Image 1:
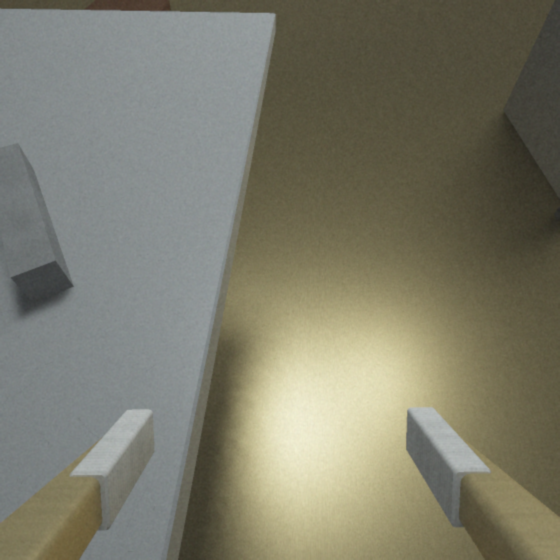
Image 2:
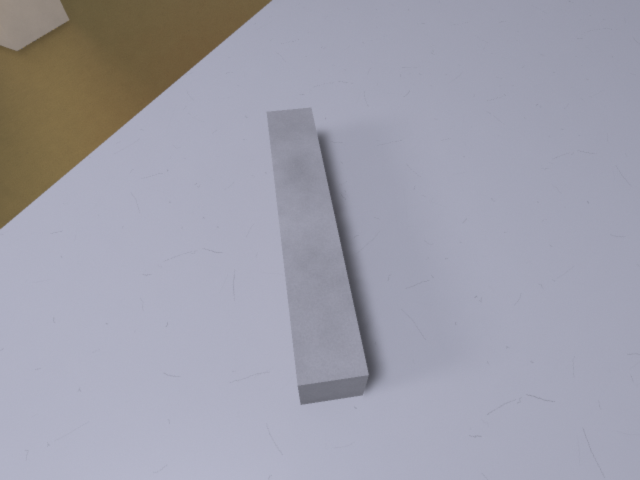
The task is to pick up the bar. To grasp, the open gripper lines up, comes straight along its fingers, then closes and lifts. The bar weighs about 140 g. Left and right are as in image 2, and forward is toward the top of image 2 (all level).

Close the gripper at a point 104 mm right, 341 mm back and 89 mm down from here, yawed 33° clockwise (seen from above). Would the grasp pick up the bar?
No.
